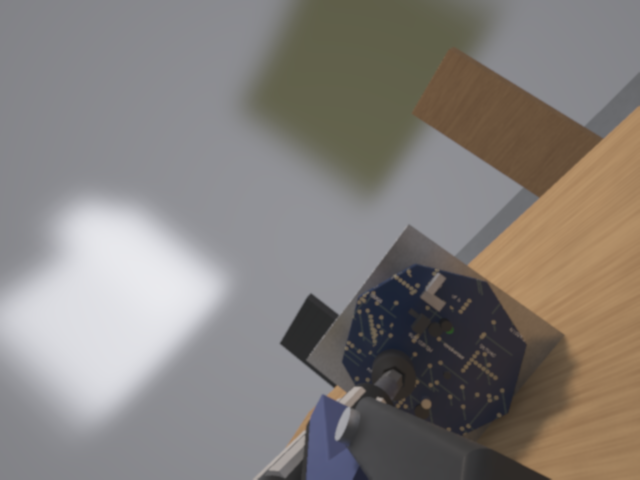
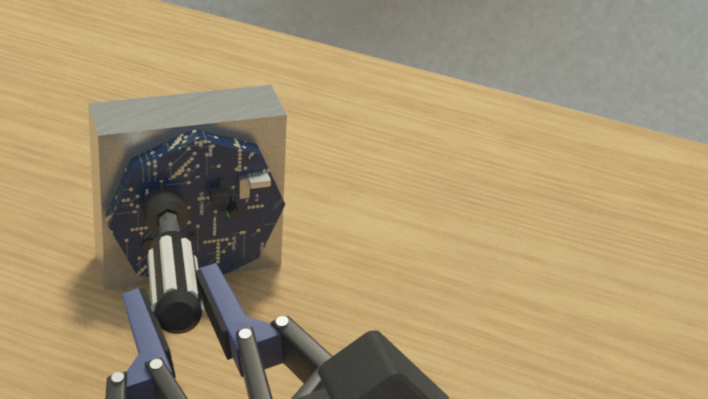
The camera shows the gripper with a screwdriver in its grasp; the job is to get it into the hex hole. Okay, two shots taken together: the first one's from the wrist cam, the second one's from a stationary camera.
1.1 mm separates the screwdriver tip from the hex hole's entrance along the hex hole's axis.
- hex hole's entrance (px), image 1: (393, 378)
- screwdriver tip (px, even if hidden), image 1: (393, 379)
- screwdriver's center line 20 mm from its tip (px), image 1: (380, 395)
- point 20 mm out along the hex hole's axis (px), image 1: (394, 397)
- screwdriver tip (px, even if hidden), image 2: (168, 220)
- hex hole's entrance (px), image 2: (167, 218)
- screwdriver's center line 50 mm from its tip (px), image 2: (173, 266)
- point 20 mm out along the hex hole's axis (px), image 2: (176, 244)
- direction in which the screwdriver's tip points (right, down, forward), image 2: [-0.16, -0.37, 0.92]
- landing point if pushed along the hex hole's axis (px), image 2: (167, 218)
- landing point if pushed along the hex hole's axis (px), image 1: (393, 378)
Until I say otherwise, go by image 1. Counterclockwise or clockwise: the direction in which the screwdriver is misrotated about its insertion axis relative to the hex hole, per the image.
counterclockwise
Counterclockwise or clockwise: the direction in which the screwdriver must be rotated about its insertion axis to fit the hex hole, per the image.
clockwise
